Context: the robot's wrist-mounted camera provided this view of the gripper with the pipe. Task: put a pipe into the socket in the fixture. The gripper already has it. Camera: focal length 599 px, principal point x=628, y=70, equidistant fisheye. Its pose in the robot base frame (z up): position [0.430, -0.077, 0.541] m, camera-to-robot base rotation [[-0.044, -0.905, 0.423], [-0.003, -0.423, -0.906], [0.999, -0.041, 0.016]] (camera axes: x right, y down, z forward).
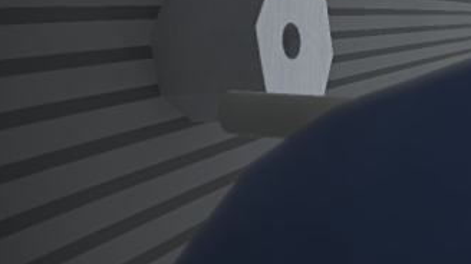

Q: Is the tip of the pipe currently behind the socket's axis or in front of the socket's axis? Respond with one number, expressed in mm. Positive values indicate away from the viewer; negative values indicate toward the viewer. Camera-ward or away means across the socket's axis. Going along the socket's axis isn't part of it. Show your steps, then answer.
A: Tip at x=231, y=112, socket at x=291, y=41
Gap along the axis ≈ 0.4 mm
Pushed straight in, it lands at x=229, y=112
Its miss has a component of 65.2 px toward the viewer
Scale that way ≈ 2.66 px/mm
Offset = 65.2 / 2.66 = 24.5 mm
Answer: -24.5
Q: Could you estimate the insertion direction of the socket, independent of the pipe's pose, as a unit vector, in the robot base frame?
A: [0.00, 0.00, -1.00]
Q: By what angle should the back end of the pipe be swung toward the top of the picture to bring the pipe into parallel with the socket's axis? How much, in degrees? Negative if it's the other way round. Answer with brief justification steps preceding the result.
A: Tip at x=231, y=112
10 mm back along its center line: x=273, y=115
If it were straight, that would be at x=274, y=111
The difference has a component of 4.1 px toward the bottom of the picture
At about 5.75 px/mm, that's 4.1 / 5.75 = 0.7 mm
Its back end leans asin(0.7 / 10) = 4° that way, so its tip points toward the top of the picture
Answer: +4
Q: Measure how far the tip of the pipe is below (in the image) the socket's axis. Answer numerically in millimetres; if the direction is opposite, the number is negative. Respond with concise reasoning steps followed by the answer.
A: Tip at x=231, y=112, socket at x=291, y=41
Gap along the axis ≈ 0.4 mm
Pushed straight in, it lands at x=229, y=112
Its miss has a component of 67.3 px toward the bottom of the picture
Scale that way ≈ 5.06 px/mm
Offset = 67.3 / 5.06 = 13.3 mm
Answer: +13.3
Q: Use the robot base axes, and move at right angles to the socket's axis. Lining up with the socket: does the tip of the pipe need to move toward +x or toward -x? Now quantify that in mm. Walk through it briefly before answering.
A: Move toward the bottom of the picture ≈ -13.3 mm, along [-0.90, -0.44, 0.00]
Move away from the viewer ≈ 24.5 mm, along [0.44, -0.90, 0.00]
x: -13.3 × -0.9 + 24.5 × 0.44 = 22.8 mm
Answer: 22.8 mm +x
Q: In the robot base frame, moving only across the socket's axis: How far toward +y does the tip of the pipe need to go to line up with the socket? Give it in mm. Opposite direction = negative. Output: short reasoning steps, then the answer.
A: Move toward the bottom of the picture ≈ -13.3 mm, along [-0.90, -0.44, 0.00]
Move away from the viewer ≈ 24.5 mm, along [0.44, -0.90, 0.00]
y: -13.3 × -0.44 + 24.5 × -0.9 = -16.2 mm
Answer: -16.2
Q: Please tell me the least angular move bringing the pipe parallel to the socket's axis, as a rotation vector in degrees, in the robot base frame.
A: [0, 4, 0]
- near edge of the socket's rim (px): x=282, y=40
